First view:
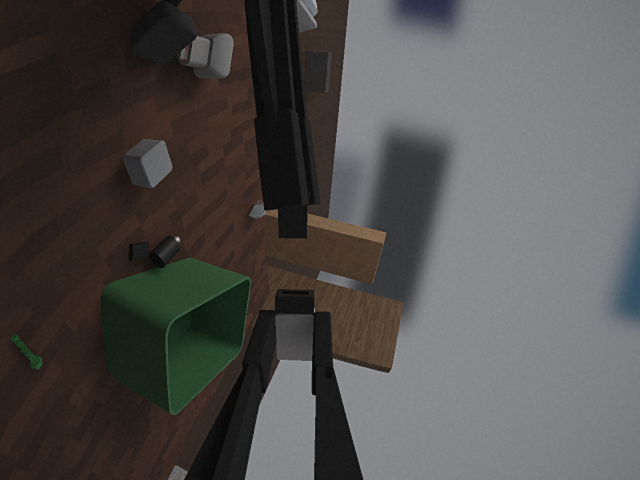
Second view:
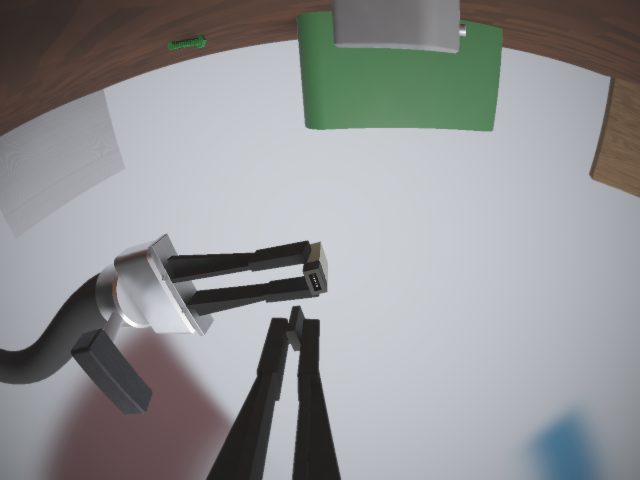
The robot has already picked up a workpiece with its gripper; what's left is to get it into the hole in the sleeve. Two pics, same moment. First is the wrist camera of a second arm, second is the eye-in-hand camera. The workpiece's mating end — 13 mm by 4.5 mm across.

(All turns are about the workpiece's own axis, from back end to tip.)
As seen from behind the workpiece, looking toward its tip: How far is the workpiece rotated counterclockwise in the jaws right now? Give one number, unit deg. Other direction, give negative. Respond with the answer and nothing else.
16.5
